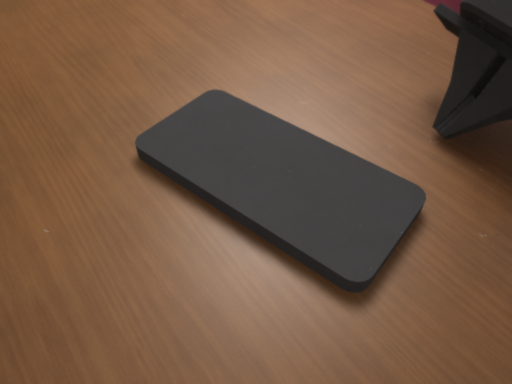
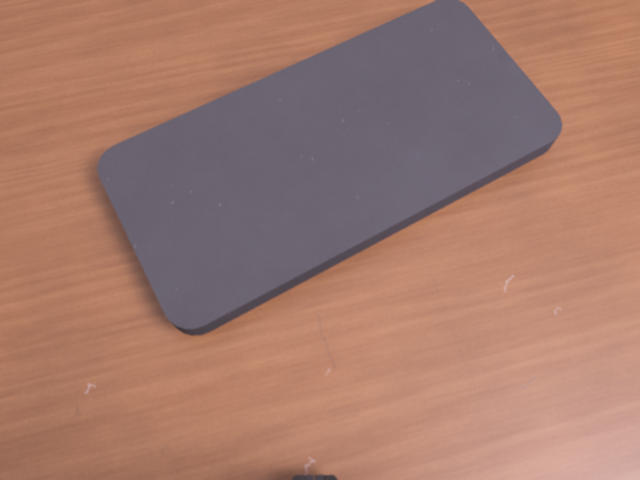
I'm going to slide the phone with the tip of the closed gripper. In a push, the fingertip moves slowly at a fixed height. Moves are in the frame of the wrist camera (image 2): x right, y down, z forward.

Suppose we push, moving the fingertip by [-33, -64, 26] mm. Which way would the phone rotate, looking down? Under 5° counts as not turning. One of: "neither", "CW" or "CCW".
CW
